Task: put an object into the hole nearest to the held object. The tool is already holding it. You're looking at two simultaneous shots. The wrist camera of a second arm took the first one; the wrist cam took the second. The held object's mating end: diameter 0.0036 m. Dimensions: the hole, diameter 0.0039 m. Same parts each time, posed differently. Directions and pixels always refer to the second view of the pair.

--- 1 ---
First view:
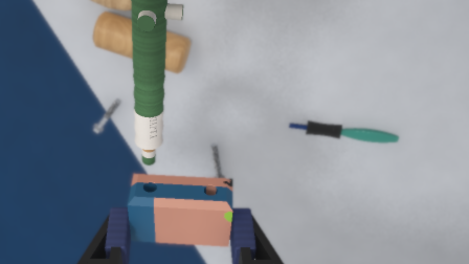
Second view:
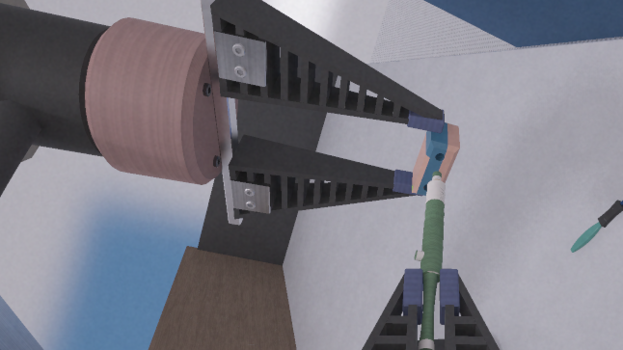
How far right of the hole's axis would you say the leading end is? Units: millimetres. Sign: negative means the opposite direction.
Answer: -1.3
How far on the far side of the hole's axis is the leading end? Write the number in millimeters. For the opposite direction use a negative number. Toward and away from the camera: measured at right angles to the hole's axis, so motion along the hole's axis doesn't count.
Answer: -0.1

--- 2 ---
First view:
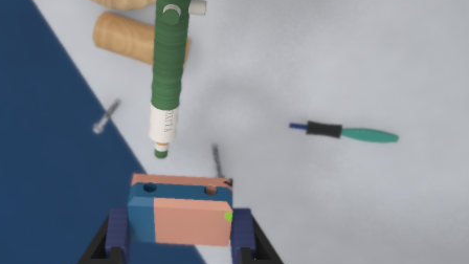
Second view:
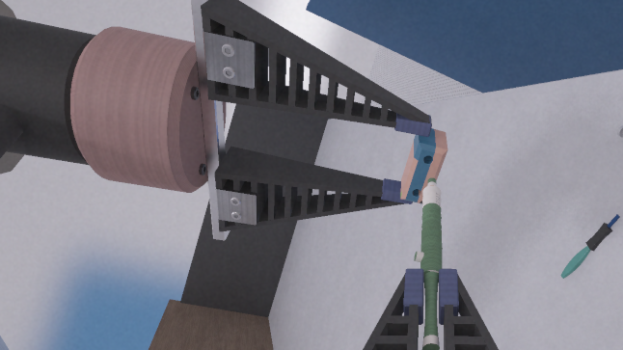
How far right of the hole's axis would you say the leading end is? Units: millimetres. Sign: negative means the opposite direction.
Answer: 1.0
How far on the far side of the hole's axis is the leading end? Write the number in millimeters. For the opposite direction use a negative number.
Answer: 3.7

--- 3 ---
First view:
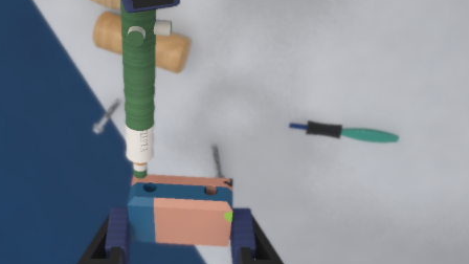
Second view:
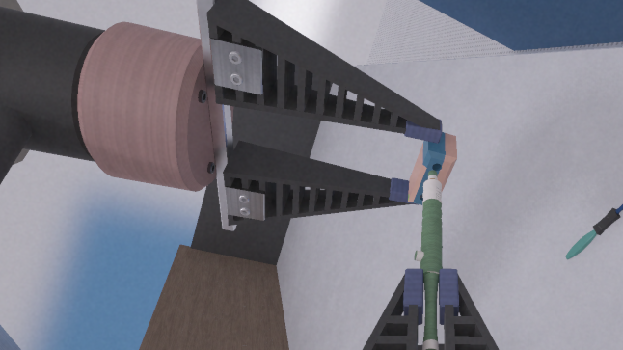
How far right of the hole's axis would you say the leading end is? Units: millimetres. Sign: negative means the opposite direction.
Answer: -1.8
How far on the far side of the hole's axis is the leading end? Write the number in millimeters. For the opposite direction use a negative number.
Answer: -2.8

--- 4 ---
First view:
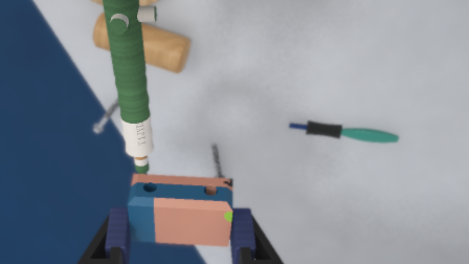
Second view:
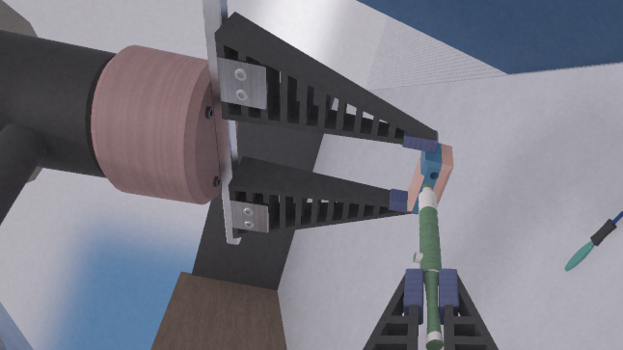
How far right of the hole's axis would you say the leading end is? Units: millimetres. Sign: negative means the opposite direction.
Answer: -3.3
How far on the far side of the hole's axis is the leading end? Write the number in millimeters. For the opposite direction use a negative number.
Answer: -2.3

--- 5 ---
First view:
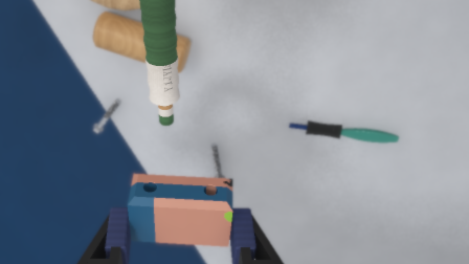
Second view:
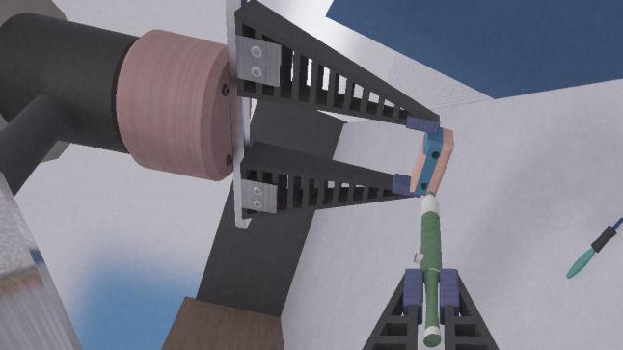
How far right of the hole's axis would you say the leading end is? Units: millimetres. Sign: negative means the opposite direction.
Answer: -2.5
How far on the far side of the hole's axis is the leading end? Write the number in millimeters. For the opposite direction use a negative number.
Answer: 4.8
